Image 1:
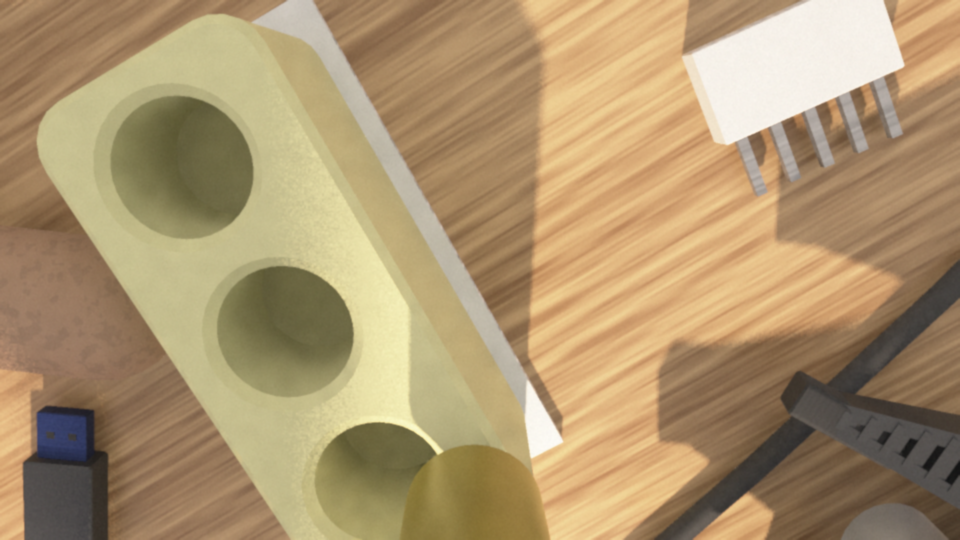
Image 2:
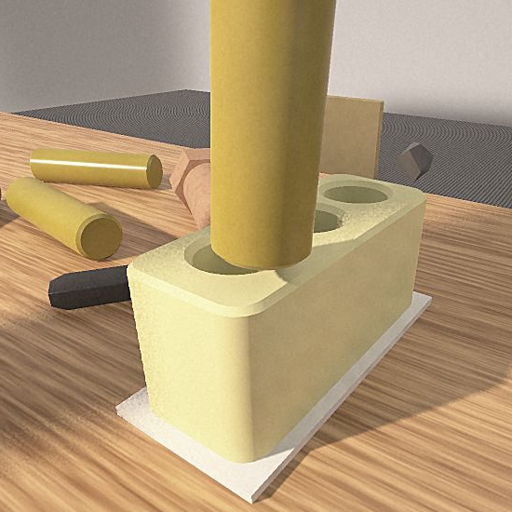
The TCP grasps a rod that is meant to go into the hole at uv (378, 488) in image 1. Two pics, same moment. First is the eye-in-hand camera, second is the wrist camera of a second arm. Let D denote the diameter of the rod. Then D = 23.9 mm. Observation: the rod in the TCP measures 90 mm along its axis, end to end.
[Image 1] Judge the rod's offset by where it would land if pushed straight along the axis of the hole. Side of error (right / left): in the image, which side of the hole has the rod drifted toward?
Right
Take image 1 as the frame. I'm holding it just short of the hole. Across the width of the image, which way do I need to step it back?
To the left.
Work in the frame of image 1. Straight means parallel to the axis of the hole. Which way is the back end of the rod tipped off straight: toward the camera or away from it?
The back end is tipped toward the camera.
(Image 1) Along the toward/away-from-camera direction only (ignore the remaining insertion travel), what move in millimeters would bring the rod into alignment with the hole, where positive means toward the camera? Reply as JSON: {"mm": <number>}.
{"mm": -2.7}
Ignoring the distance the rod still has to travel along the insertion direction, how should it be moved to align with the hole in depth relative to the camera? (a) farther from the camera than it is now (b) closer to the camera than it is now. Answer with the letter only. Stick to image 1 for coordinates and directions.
a
